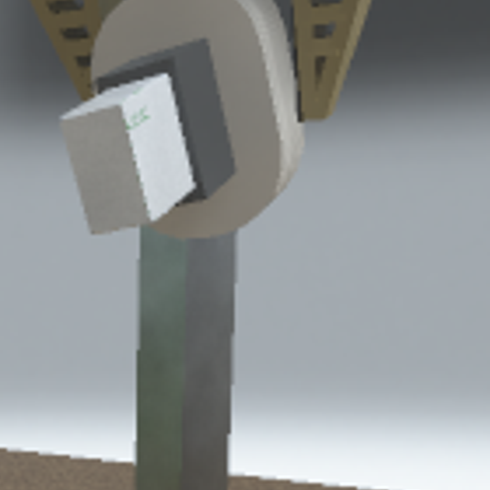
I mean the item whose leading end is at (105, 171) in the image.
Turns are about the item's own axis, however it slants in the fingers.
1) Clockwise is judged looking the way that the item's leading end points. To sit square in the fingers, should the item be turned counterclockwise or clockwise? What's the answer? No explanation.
Counterclockwise
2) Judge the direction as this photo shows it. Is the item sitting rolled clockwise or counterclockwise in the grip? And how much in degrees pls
Counterclockwise, 8°
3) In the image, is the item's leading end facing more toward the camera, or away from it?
Toward
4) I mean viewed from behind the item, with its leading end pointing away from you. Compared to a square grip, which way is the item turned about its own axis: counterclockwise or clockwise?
Clockwise
